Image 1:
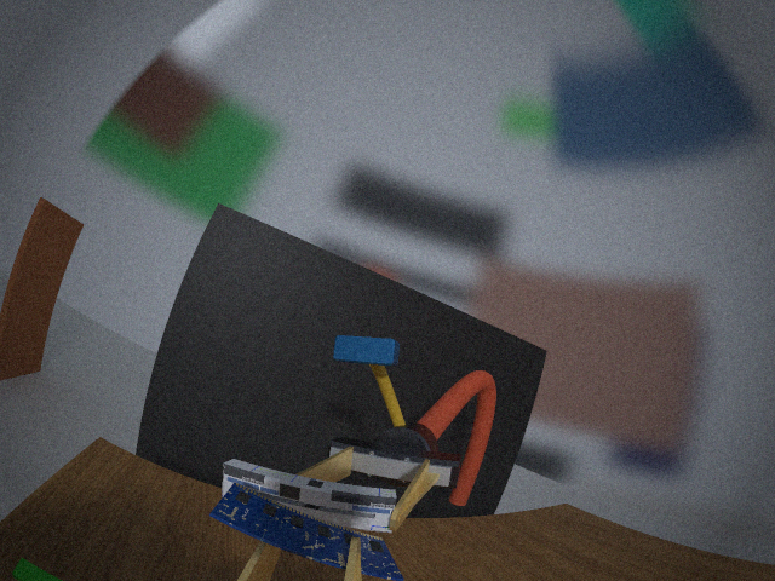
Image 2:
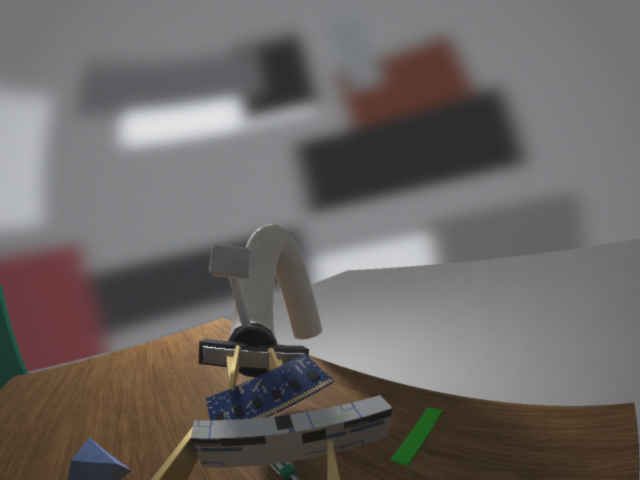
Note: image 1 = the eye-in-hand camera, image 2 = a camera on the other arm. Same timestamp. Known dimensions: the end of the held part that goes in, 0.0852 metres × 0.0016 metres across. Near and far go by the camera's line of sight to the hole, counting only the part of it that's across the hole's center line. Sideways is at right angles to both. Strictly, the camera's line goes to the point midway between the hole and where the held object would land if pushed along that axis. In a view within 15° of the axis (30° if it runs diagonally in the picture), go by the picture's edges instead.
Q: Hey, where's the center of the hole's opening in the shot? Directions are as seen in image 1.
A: [300, 504]
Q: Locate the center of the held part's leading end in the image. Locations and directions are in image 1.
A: [309, 516]
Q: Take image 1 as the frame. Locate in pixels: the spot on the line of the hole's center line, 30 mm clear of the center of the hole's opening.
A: [286, 524]
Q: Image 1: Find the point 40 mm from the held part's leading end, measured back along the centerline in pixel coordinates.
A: [308, 553]
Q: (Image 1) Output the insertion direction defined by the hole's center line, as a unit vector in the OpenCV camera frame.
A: [-0.03, 0.29, 0.96]
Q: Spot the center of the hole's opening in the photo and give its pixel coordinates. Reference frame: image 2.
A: [294, 427]
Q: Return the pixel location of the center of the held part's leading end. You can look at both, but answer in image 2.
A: [275, 412]
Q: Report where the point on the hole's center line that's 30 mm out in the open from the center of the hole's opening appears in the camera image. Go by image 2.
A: [285, 399]
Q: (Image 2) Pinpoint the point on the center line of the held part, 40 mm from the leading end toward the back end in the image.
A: [257, 380]
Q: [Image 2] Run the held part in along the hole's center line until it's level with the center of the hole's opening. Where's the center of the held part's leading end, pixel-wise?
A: [279, 429]
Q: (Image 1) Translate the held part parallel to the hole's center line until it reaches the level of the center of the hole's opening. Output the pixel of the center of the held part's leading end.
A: [314, 505]
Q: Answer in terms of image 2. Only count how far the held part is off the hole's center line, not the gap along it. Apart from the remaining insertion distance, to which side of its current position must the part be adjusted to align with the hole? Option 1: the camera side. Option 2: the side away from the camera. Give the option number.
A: 2
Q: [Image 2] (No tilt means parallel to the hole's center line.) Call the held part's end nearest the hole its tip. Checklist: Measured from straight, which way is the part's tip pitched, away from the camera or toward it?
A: The tip is pitched 3° away from the camera.
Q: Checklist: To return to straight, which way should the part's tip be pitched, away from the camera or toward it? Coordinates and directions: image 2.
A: The tip should be pitched 3° toward the camera.
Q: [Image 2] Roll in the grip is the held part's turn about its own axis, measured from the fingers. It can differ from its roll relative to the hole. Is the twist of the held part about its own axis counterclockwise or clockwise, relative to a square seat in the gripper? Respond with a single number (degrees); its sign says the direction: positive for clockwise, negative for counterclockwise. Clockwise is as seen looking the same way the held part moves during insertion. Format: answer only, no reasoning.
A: 25
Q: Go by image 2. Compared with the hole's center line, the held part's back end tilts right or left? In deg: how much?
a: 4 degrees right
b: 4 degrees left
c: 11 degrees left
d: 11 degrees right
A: c
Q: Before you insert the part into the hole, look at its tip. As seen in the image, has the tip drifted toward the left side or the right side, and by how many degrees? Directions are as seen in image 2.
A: The right side, 11 degrees
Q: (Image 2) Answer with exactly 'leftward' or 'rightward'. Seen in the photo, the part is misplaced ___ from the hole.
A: leftward
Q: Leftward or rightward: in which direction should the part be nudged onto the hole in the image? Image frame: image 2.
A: Rightward
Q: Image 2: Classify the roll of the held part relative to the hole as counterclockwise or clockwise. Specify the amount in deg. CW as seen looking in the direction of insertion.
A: clockwise, 17 degrees
